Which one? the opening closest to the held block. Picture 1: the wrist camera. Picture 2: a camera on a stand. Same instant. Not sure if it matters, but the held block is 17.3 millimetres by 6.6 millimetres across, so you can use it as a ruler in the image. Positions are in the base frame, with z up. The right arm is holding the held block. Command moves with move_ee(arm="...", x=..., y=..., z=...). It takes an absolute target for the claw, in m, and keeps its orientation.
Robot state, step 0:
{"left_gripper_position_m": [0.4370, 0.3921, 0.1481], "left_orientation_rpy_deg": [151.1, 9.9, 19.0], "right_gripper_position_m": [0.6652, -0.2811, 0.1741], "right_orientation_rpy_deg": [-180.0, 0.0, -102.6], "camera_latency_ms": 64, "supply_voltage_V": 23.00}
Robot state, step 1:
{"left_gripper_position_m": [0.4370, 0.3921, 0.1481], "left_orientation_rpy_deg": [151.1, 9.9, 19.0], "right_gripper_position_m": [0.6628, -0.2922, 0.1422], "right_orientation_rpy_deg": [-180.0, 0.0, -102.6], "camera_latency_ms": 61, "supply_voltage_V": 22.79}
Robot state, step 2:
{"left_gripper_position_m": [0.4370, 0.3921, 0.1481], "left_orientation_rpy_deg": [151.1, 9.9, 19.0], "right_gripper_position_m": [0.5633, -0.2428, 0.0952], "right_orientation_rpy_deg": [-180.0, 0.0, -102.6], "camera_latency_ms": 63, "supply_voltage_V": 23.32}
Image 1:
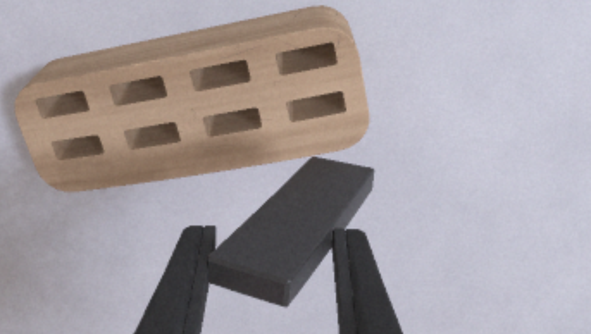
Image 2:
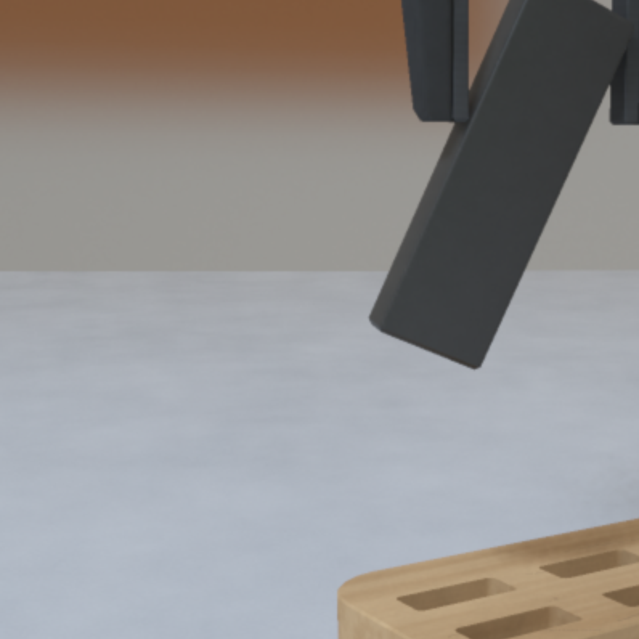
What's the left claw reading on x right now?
0.4370
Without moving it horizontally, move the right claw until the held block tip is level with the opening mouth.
move_ee(arm="right", x=0.5633, y=-0.2428, z=0.0567)
